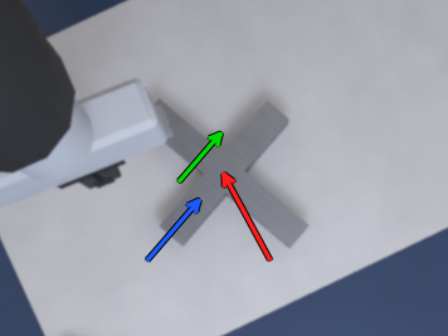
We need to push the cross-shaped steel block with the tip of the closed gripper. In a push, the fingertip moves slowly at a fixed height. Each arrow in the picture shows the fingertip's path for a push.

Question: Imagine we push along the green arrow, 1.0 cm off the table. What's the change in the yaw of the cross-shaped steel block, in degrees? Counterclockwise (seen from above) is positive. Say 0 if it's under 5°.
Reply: -31
